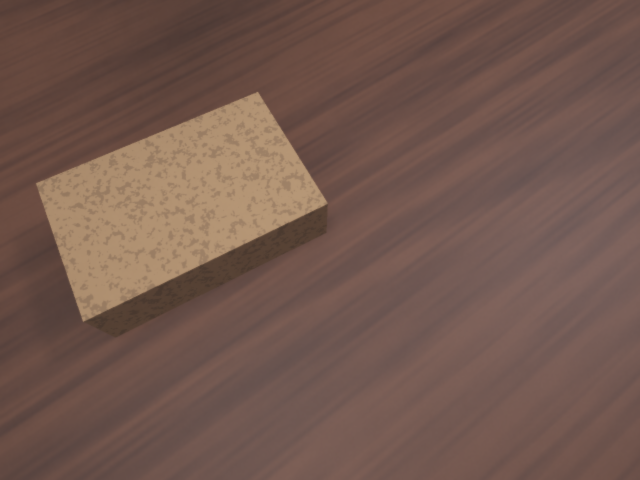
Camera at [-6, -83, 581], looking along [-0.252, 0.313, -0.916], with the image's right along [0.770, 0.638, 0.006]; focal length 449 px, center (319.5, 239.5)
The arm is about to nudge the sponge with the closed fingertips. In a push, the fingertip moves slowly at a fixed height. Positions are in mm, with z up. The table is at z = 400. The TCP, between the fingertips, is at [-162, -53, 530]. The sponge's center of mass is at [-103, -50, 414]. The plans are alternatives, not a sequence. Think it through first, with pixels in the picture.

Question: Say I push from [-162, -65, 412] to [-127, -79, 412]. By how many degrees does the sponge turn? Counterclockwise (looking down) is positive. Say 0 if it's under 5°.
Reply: Center of mass: [189, 209]
Path: [73, 158] to [99, 224]
Looking along the push, its line passes 36 mm right of the center of mass.
Pushing on the right turns it counterclockwise.
Answer: 18

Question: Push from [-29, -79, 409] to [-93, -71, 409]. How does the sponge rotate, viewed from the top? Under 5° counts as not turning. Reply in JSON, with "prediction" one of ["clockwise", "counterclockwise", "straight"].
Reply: Center of mass: [189, 209]
Path: [276, 384] to [171, 264]
Looking along the push, its line passes 20 mm left of the center of mass.
Pushing on the left turns it clockwise.
Answer: {"prediction": "clockwise"}

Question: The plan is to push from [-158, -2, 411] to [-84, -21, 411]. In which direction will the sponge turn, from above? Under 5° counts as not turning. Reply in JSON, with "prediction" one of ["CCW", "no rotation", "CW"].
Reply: Center of mass: [189, 209]
Path: [183, 78] to [269, 190]
Looking along the push, its line passes 33 mm left of the center of mass.
Pushing on the left turns it clockwise.
Answer: {"prediction": "CW"}

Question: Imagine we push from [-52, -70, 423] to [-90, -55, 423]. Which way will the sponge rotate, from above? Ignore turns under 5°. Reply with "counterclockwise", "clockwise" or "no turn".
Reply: Center of mass: [189, 209]
Path: [240, 315] to [196, 224]
The line of the push goes through the center of mass.
That leaves almost no lever to turn it.
Answer: no turn
